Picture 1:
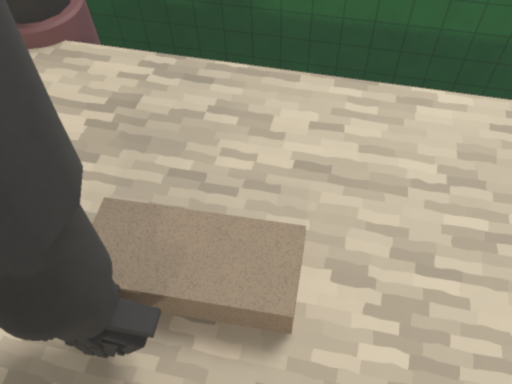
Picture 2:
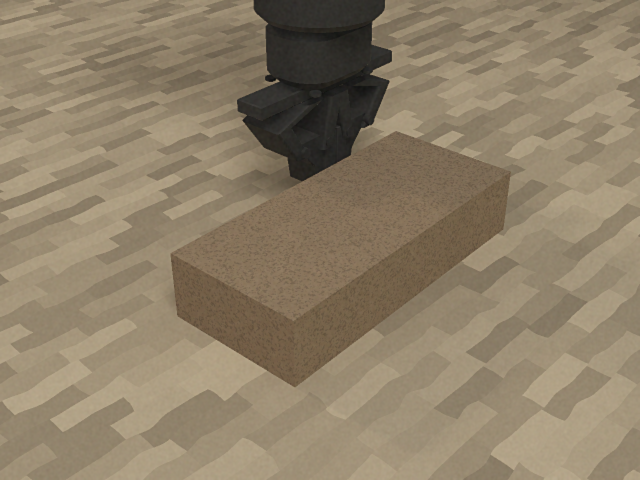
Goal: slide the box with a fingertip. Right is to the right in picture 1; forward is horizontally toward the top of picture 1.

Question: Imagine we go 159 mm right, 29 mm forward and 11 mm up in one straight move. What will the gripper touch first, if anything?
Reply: The box
